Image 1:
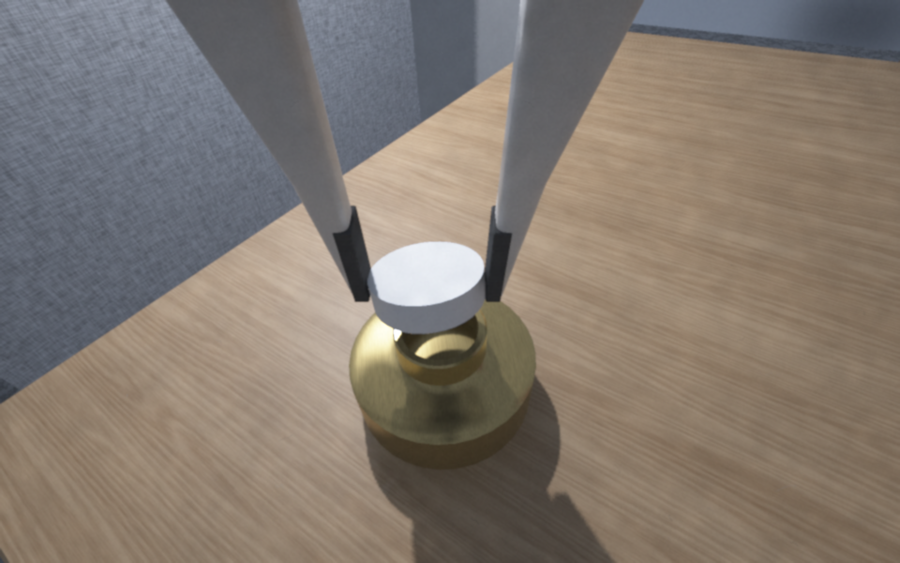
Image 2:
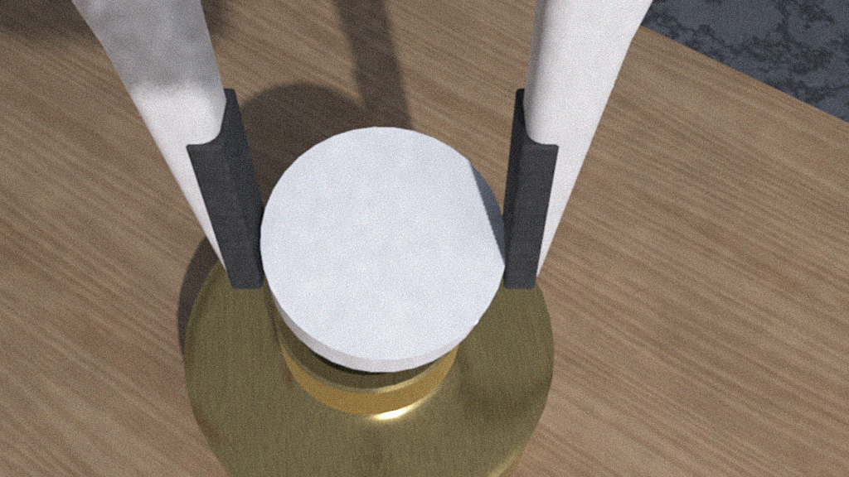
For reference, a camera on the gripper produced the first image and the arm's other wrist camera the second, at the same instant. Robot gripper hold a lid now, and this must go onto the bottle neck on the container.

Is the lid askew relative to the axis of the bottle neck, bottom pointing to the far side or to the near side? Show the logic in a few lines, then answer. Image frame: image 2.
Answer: Bottom at (381, 259)
10 mm back along its center line: (384, 242)
If it were straight, that would be at (381, 232)
The difference has a component of 9.6 px to the near side
At about 4.74 px/mm, that's 9.6 / 4.74 = 2.0 mm
Its back end leans asin(2.0 / 10) = 12° that way, so its bottom points to the far side
Final answer: Far side

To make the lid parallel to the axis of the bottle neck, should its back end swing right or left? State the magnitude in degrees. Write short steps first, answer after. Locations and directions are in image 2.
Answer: Bottom at (381, 259)
10 mm back along its center line: (384, 242)
If it were straight, that would be at (381, 232)
The difference has a component of 2.8 px right
At about 5.52 px/mm, that's 2.8 / 5.52 = 0.5 mm
Its back end leans asin(0.5 / 10) = 3° that way, so its bottom points left
Final answer: 3 degrees left

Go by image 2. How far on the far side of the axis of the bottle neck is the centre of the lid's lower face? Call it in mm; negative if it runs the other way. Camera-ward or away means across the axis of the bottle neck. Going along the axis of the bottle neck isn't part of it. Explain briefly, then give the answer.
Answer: Image 2: bottom at (381, 259), bottle neck at (369, 301)
Image 1: bottom at (429, 296), bottle neck at (439, 326)
Let g be the gap along the axis, d the offset away from image 2's camera, and s the offset to the right in image 2
s ≈ 2.8 mm
In image 2 it looks 8.1 mm out along the axis: 0.44 g + 0.9 d - 0.02 s = 8.1
In image 1 it looks 12.0 mm out along the axis: 0.62 g - 0.78 d + 0.02 s = 12.0
Solving: g = 19.0 mm, d = -0.2 mm
Final answer: -0.2
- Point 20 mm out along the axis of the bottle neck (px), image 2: (367, 255)
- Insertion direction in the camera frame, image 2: [-0.04, 0.50, 0.86]
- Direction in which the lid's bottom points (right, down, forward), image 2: [-0.10, 0.32, 0.94]
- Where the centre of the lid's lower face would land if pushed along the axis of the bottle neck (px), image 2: (382, 302)
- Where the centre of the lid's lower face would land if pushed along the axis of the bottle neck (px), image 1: (433, 326)

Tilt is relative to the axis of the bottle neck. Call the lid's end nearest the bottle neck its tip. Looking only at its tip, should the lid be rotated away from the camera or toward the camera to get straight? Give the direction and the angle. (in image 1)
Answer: Away from the camera, 12°

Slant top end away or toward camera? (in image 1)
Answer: toward
